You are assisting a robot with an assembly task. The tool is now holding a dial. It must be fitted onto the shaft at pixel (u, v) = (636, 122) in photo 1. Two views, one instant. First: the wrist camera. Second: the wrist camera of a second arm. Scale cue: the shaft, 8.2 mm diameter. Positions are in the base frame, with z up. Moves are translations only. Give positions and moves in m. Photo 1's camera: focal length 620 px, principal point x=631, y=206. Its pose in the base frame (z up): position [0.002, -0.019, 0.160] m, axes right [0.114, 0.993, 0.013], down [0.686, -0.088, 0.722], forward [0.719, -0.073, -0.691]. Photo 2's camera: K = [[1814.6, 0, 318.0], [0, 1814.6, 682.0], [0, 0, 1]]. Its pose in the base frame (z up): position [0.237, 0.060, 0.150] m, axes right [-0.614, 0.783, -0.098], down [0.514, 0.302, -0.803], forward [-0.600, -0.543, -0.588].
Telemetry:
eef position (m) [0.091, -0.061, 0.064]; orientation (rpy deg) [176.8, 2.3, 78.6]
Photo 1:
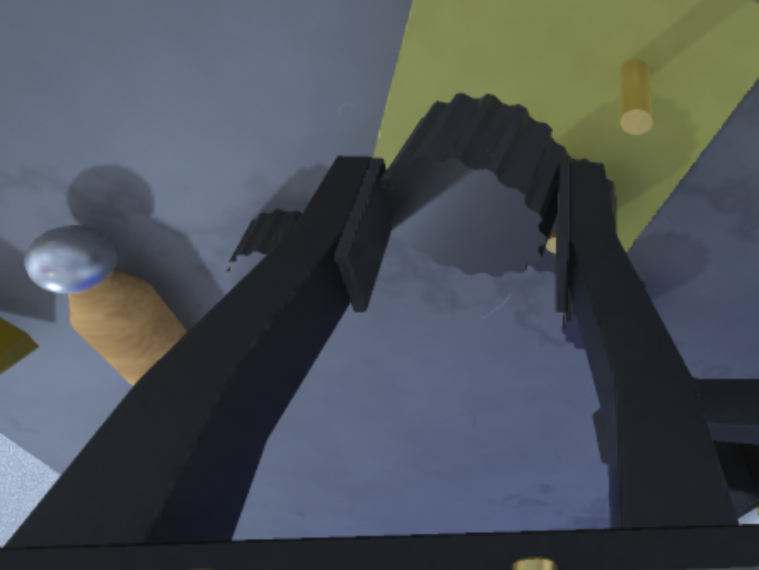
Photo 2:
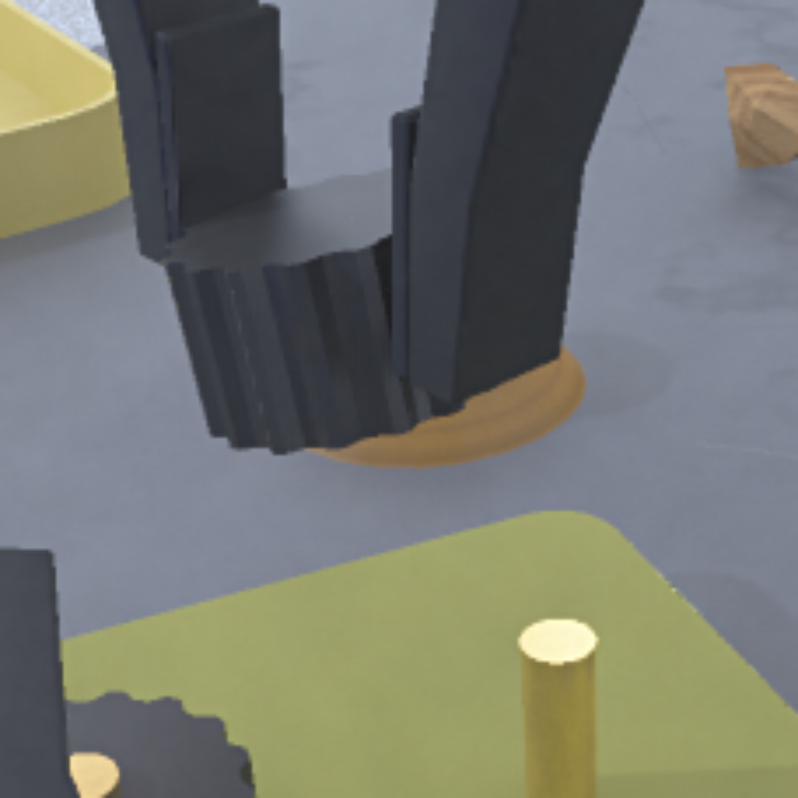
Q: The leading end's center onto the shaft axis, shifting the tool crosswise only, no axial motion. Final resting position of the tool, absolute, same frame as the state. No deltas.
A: [0.100, -0.029, 0.064]
